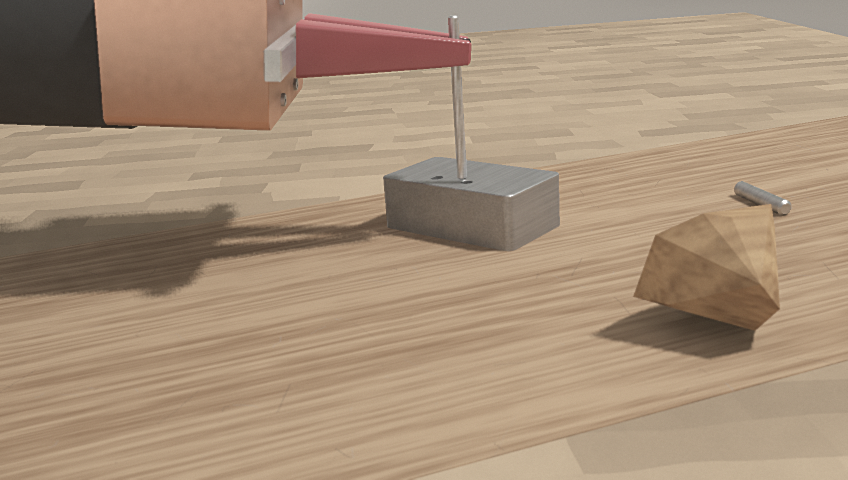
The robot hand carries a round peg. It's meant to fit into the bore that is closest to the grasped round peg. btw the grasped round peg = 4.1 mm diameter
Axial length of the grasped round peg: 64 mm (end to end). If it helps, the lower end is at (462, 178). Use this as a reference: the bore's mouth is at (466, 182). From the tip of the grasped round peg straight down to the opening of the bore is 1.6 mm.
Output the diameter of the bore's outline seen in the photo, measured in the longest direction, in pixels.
12 px
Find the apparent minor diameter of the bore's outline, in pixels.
3 px
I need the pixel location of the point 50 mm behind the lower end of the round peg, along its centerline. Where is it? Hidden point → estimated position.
(455, 53)
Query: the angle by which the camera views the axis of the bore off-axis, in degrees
74.3°
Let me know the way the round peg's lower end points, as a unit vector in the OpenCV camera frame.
[0.07, 0.94, 0.33]
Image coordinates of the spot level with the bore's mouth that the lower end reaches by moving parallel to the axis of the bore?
(462, 182)
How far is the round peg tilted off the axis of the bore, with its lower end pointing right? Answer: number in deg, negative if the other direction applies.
0.0
